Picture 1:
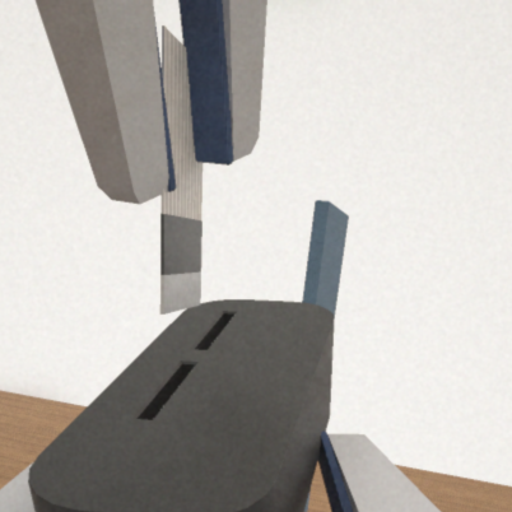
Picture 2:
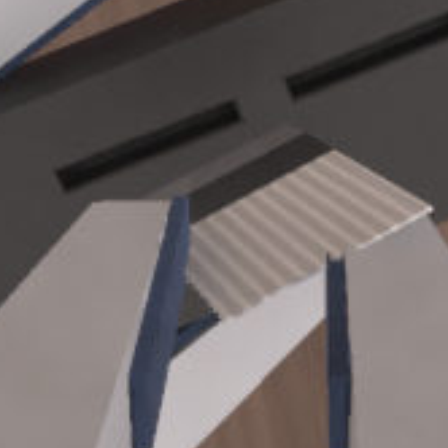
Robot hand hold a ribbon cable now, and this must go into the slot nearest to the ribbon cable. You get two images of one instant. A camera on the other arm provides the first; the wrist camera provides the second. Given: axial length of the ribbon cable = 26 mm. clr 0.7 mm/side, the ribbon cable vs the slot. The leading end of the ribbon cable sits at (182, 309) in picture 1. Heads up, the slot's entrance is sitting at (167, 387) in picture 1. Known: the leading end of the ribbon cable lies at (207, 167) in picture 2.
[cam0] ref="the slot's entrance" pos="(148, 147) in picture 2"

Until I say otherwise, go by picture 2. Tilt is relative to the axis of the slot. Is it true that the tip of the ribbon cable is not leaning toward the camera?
Yes
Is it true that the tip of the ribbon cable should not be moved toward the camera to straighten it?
No
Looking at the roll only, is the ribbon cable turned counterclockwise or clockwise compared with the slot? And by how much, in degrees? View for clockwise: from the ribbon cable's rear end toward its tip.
Counterclockwise, 2°
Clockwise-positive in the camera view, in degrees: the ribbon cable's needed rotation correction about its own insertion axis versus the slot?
2°
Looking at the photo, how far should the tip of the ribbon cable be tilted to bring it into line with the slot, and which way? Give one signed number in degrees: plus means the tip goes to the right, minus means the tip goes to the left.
13°
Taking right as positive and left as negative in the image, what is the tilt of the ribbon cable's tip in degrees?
-13°
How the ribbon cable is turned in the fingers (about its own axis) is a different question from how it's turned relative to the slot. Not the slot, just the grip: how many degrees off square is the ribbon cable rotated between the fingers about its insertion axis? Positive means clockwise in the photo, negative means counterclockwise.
-23°
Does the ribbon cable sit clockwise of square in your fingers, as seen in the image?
No
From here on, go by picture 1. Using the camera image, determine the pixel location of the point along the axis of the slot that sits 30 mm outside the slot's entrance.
(140, 94)
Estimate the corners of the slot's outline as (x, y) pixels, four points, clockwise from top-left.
(181, 361), (195, 362), (151, 418), (135, 417)
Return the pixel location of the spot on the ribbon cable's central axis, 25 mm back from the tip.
(185, 64)
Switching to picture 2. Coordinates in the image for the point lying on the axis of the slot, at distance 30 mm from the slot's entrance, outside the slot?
(160, 285)
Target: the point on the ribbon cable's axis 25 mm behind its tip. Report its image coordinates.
(321, 257)
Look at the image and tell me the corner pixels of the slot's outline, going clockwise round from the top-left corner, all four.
(54, 173), (233, 101), (241, 120), (63, 192)
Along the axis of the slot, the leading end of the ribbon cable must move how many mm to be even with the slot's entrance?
8.1 mm
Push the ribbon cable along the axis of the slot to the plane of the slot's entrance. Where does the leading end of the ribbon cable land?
(201, 137)
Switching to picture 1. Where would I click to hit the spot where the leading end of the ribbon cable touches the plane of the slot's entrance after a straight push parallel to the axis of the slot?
(187, 373)
